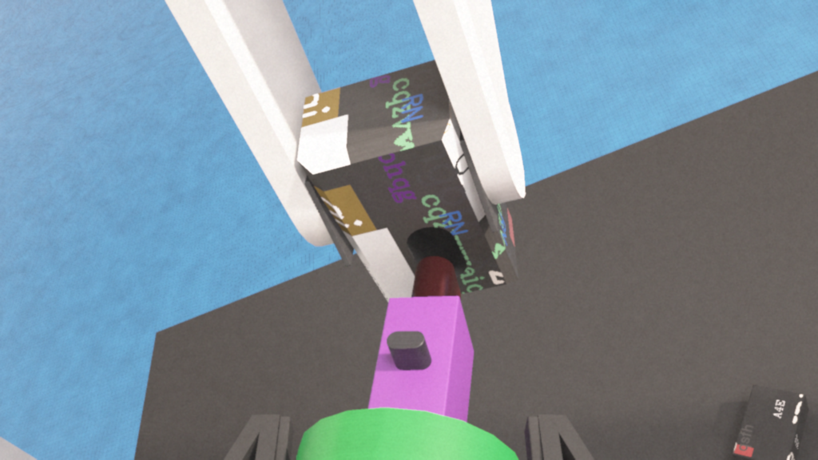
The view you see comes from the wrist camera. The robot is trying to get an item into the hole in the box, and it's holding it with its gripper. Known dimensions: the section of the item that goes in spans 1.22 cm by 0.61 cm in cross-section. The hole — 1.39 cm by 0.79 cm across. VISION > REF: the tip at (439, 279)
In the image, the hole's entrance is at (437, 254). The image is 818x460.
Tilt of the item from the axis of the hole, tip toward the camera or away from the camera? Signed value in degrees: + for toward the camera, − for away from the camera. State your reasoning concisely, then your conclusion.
Tip at (439, 279)
30 mm back along its center line: (415, 446)
If it were straight, that would be at (445, 450)
The difference has a component of 3.3 px toward the camera
At about 3.34 px/mm, that's 3.3 / 3.34 = 1.0 mm
Its back end leans asin(1.0 / 30) = 2° that way, so its tip points away from the camera
=> -2

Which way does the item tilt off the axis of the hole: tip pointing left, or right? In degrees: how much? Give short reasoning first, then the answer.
Tip at (439, 279)
30 mm back along its center line: (415, 446)
If it were straight, that would be at (445, 450)
The difference has a component of 29.6 px left
At about 7.21 px/mm, that's 29.6 / 7.21 = 4.1 mm
Its back end leans asin(4.1 / 30) = 8° that way, so its tip points right
=> right, 8 degrees

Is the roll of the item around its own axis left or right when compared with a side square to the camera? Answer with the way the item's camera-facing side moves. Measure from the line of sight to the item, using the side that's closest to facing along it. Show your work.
Across its tip, its midline runs from (421, 280) to (456, 279)
Square to the camera, that would run from (421, 277) to (457, 282)
So it's rolled about 16° left
=> left

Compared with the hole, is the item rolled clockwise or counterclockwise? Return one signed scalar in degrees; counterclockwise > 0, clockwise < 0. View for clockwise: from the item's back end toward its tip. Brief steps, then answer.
Across its tip, its midline runs from (421, 280) to (456, 279)
Matched to the hole, that would run from (422, 281) to (456, 277)
So it's rolled about 7° clockwise
=> -7

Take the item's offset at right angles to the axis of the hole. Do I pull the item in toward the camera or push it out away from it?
Pull it in toward the camera, 2.7 mm.

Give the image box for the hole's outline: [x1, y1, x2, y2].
[407, 227, 466, 279]

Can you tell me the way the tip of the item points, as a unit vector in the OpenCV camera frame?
[0.14, -0.73, 0.67]

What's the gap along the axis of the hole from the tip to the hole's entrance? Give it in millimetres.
3.2 mm

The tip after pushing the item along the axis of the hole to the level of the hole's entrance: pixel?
(438, 264)
